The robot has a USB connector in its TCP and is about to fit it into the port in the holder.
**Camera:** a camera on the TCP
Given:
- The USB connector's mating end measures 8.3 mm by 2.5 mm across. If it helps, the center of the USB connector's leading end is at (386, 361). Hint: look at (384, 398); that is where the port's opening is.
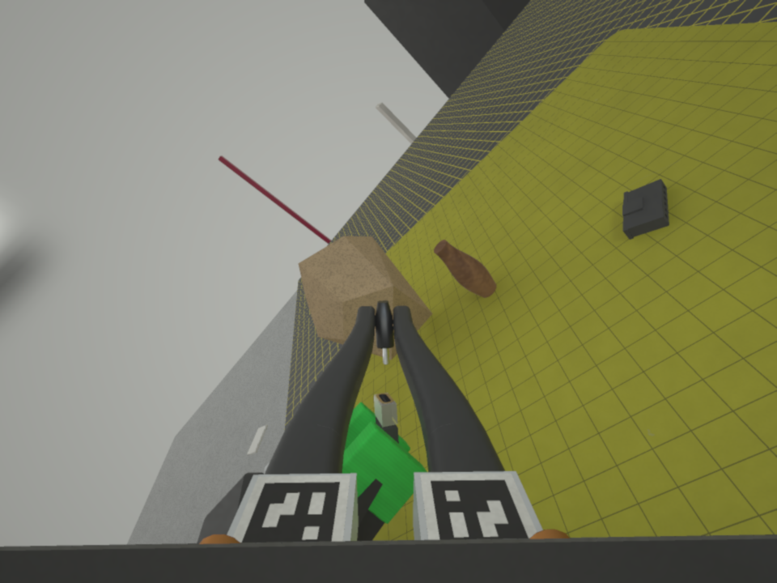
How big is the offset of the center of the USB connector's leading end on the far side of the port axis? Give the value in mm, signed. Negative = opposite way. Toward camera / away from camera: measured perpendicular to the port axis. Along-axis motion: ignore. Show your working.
Tip at (386, 361), port at (384, 398)
Gap along the axis ≈ 9.2 mm
Pushed straight in, it lands at (388, 384)
Its miss has a component of 13.7 px to the far side
Scale that way ≈ 0.9 px/mm
Offset = 13.7 / 0.9 = 15.2 mm
=> 15.2
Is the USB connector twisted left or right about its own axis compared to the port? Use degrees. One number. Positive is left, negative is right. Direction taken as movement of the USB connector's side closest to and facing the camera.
15
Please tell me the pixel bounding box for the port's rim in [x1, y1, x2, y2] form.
[378, 394, 390, 402]
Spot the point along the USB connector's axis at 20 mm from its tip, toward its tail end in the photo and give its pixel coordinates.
(383, 312)
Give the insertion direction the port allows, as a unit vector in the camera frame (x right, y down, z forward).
[0.06, 0.99, 0.08]
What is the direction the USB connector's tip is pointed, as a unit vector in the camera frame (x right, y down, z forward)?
[0.06, 0.99, 0.08]
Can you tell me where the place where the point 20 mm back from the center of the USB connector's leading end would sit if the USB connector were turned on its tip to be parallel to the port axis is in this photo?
(383, 312)
